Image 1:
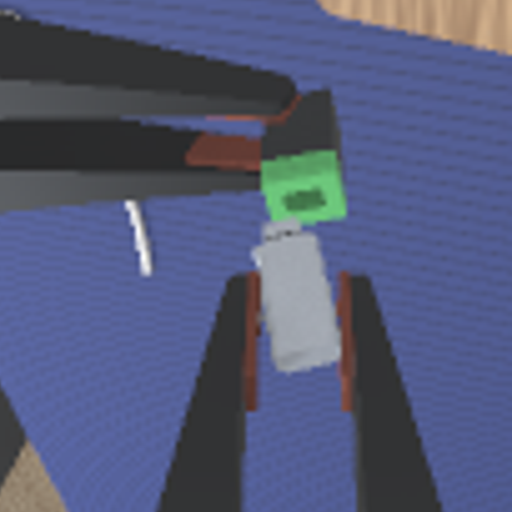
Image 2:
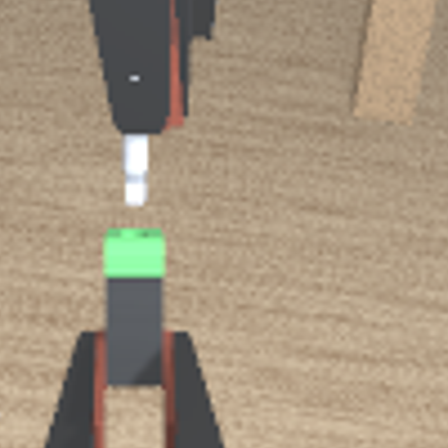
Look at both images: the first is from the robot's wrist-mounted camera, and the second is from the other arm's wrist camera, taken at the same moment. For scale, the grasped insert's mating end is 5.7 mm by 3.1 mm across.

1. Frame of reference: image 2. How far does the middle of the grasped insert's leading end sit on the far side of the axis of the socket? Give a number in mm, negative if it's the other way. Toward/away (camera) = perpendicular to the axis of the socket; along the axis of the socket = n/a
-3.6
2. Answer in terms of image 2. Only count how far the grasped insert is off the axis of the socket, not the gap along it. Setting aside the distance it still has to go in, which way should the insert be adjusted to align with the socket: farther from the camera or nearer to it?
Farther
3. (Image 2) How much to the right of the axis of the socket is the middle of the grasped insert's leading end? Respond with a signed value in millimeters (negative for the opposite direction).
0.1
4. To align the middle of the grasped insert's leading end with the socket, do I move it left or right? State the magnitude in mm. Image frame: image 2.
0.1 mm left
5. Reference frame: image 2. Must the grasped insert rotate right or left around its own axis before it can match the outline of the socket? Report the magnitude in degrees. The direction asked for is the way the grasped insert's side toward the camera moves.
Unclear from this view: probably between 8° left and 24° right. A closer look or another angle would help.
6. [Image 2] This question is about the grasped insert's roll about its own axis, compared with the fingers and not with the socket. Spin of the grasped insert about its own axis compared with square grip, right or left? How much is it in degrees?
Unclear from this view: probably between 1° right and 33° right. A closer look or another angle would help.
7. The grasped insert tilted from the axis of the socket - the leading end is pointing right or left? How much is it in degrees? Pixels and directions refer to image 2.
1° left
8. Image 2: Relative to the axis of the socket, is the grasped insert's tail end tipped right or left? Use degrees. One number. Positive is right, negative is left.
1
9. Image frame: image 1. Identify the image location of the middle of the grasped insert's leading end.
(281, 227)
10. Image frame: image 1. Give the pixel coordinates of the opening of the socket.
(304, 201)
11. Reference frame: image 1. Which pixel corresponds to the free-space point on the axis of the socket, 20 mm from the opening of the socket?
(307, 288)
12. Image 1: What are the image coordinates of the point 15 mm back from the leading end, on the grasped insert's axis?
(295, 293)
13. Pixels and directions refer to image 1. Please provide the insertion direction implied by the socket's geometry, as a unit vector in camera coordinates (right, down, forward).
[-0.04, -0.70, 0.71]
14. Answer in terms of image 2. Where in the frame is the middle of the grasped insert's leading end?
(134, 202)
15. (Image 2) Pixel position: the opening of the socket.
(134, 233)
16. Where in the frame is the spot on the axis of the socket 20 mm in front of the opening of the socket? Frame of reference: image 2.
(134, 109)
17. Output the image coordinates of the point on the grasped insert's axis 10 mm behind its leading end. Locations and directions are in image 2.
(135, 139)
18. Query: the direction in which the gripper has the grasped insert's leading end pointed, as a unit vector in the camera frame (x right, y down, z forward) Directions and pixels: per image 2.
[-0.01, 0.99, 0.14]
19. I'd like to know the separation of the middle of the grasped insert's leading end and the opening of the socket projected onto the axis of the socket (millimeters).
5.4
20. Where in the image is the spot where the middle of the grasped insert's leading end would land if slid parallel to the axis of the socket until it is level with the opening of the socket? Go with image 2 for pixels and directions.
(134, 236)
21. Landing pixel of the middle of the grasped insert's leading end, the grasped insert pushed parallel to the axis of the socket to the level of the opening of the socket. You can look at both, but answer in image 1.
(281, 205)
